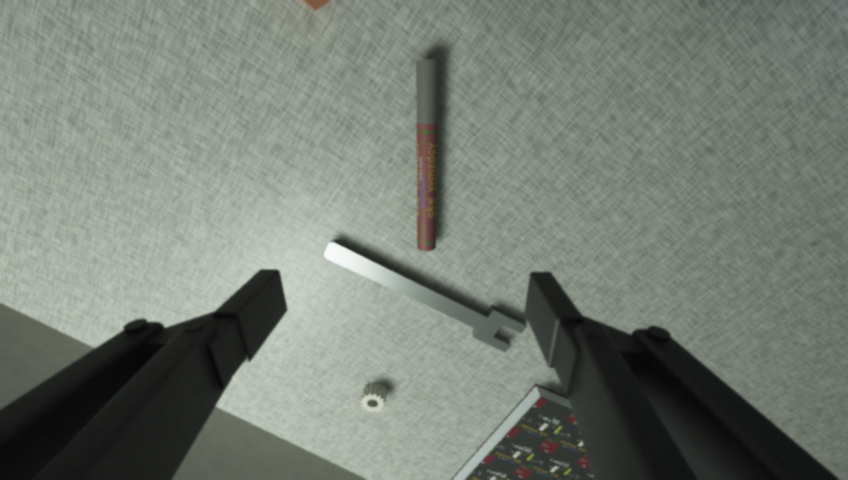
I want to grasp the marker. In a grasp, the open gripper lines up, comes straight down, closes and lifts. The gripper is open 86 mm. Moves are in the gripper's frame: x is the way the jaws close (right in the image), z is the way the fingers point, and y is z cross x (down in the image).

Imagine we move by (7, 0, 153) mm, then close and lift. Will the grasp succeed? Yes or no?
Yes
